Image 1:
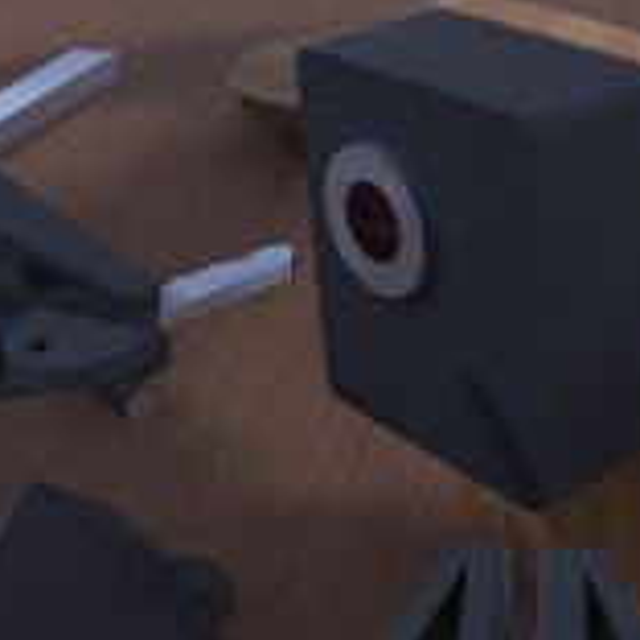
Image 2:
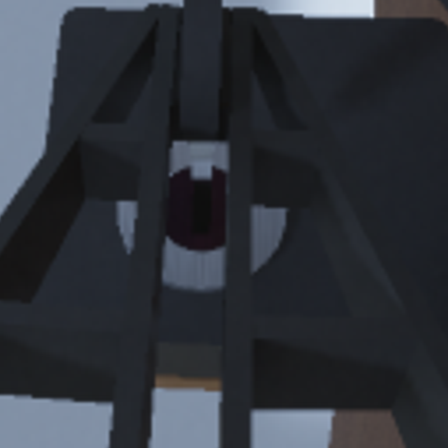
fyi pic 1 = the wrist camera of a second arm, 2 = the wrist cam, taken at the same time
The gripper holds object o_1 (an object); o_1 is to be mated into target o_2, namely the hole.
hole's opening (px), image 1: [372, 222]
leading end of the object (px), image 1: [290, 254]
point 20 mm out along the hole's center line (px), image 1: [275, 260]
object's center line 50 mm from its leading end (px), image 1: [18, 366]
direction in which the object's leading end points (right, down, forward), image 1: [0.73, -0.37, 0.57]
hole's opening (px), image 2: [201, 207]
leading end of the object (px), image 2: [202, 167]
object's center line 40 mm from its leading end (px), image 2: [203, 27]
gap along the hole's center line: 0.0170 m
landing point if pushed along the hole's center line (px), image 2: [201, 207]
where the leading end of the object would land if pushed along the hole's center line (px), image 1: [372, 222]
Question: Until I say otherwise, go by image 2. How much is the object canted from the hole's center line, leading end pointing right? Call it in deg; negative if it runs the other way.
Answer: 0
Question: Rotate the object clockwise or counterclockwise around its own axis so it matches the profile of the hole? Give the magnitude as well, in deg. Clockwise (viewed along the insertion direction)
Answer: 0°
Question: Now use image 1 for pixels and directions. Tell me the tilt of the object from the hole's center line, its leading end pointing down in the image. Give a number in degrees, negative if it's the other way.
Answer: 0
